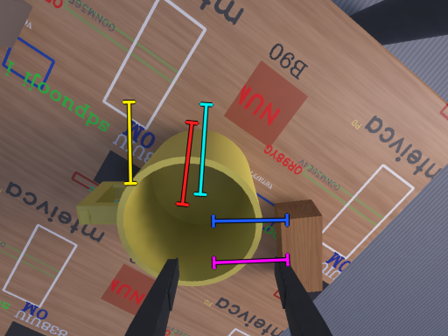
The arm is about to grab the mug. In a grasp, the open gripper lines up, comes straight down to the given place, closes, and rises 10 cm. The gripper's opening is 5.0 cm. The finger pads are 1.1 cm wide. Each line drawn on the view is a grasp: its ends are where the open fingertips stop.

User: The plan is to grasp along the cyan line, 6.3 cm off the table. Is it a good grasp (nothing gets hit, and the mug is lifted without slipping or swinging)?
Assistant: Yes.
